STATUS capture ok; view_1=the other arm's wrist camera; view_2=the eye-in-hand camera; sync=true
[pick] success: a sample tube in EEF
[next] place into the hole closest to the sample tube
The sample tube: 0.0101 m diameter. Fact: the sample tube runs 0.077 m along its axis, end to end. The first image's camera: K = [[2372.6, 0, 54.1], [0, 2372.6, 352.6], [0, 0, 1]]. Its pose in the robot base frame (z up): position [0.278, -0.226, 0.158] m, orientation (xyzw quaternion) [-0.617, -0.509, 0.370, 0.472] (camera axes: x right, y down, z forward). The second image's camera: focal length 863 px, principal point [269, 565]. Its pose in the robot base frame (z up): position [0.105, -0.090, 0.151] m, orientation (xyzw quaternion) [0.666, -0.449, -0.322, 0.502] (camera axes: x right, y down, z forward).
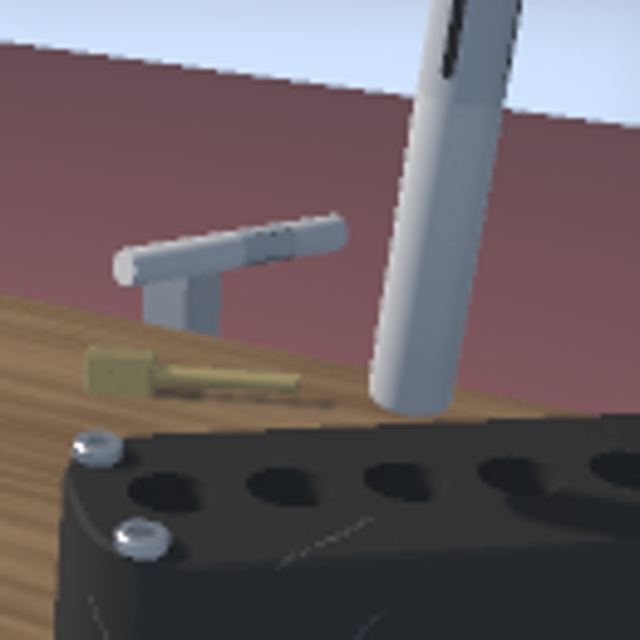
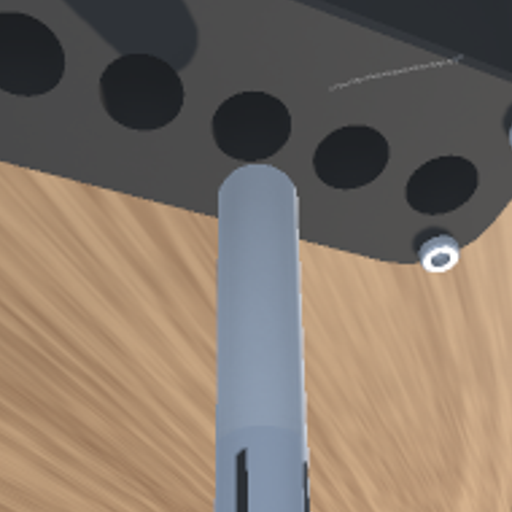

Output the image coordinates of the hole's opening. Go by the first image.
[406, 481]
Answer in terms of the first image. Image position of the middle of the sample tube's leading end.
[408, 400]
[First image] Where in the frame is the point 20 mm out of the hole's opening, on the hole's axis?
[425, 331]
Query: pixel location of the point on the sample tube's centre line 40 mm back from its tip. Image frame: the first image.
[463, 80]
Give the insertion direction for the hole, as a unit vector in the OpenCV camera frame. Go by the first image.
[-0.05, 0.91, 0.41]
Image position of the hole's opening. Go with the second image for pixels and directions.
[251, 127]
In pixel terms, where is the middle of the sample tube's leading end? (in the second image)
[257, 193]
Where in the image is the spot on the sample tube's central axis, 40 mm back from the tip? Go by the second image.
[261, 463]
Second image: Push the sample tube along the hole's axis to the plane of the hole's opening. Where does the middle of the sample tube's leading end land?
[252, 135]
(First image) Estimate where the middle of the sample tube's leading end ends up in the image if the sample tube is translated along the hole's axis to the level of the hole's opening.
[399, 477]
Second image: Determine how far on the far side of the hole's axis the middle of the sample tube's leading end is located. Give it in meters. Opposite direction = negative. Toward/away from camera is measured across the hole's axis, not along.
0.001
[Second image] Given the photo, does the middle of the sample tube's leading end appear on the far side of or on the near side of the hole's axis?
far side
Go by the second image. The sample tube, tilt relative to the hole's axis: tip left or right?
right
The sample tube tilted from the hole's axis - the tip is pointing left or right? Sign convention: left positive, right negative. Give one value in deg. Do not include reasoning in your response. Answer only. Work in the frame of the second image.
-3
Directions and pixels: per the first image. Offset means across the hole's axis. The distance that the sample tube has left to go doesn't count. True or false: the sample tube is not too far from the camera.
False
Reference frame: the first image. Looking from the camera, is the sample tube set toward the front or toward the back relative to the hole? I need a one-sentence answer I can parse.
It is set toward the back.
